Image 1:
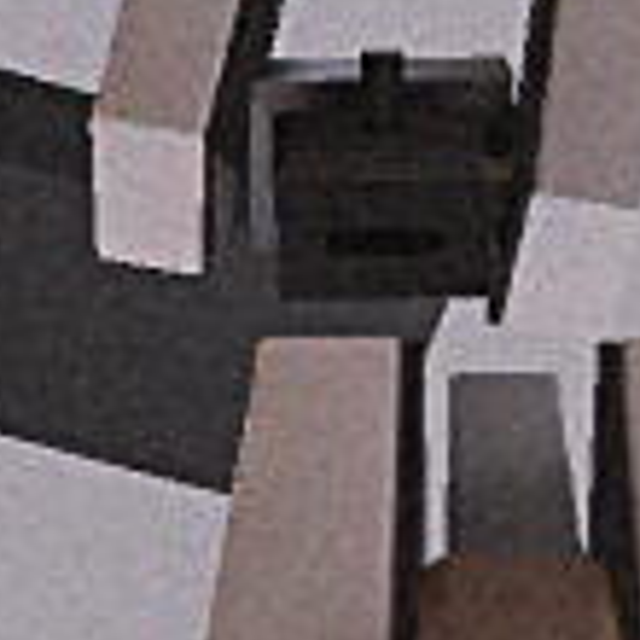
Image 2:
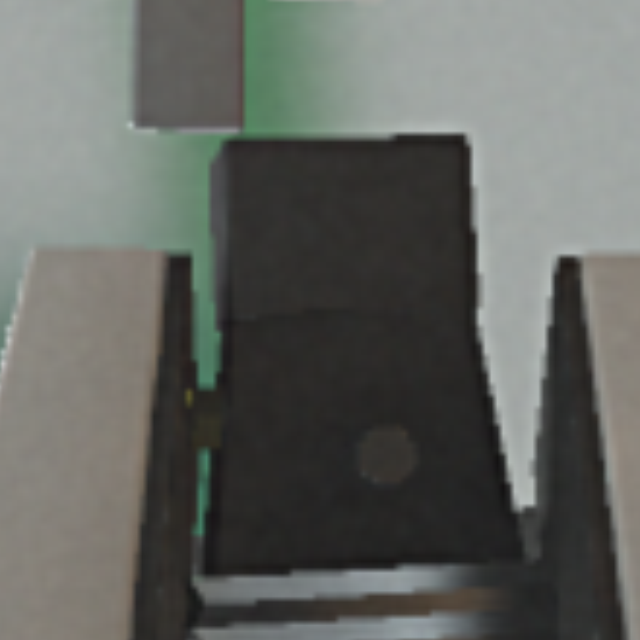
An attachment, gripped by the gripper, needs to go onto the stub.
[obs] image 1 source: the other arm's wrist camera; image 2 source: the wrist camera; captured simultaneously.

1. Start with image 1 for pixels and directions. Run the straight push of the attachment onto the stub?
No. Tilt the attachment's rear end 3° right, pivoting on its leading end. Move the attachment 9.2 mm right and 9.5 mm farther from the camera. Then push it straight on.
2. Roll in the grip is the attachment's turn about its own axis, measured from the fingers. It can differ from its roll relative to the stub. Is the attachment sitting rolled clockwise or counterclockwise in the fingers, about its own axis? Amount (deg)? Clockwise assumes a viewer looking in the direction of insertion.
clockwise, 10°
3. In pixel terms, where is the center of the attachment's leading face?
[385, 242]
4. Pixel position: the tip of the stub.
[504, 380]
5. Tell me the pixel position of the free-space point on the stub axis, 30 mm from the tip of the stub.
[498, 268]
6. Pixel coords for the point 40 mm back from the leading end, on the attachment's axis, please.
[382, 136]
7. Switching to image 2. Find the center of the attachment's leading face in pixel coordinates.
[336, 149]
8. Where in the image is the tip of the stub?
[187, 131]
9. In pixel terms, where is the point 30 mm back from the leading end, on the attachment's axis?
[361, 603]
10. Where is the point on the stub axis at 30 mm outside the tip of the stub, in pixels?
[187, 558]
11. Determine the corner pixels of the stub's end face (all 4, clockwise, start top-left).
[131, 127], [245, 131], [242, 135], [130, 131]
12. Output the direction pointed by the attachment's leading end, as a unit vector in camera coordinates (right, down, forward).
[-0.05, -0.96, 0.27]
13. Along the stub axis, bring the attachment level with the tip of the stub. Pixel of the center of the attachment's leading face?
[335, 101]
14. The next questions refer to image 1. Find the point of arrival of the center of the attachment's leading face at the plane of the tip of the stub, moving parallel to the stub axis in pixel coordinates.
[383, 254]
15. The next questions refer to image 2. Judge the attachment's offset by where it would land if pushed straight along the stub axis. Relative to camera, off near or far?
Near
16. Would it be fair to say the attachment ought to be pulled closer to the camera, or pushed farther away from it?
pushed
